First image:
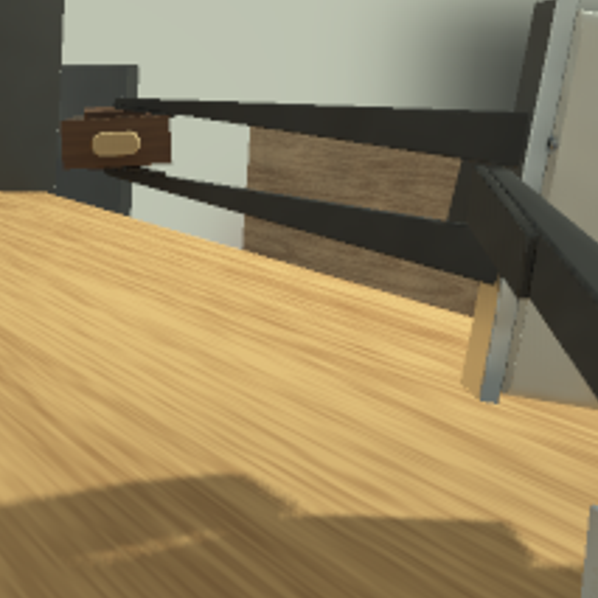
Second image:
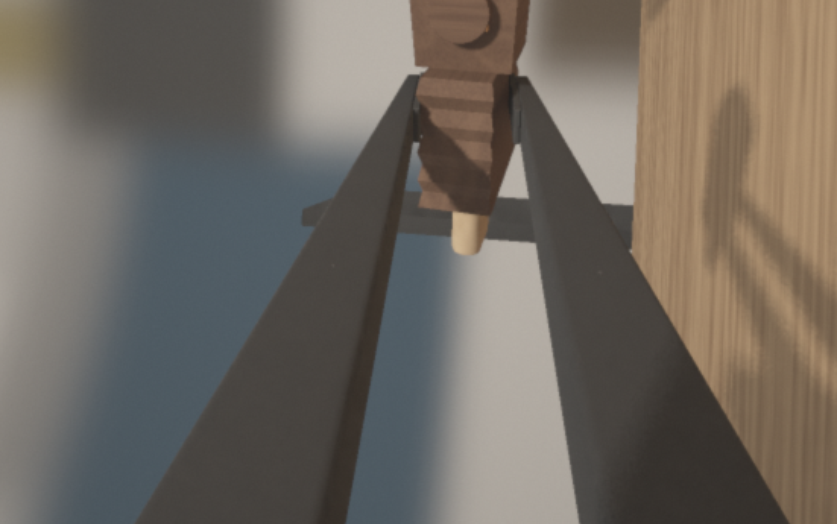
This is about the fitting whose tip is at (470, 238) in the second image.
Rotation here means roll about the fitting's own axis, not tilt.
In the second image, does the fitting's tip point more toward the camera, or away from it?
away
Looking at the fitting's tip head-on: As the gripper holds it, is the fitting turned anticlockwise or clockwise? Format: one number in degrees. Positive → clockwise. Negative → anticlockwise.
-12.2
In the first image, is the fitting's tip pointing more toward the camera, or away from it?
toward
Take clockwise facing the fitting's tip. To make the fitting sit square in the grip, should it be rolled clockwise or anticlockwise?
clockwise
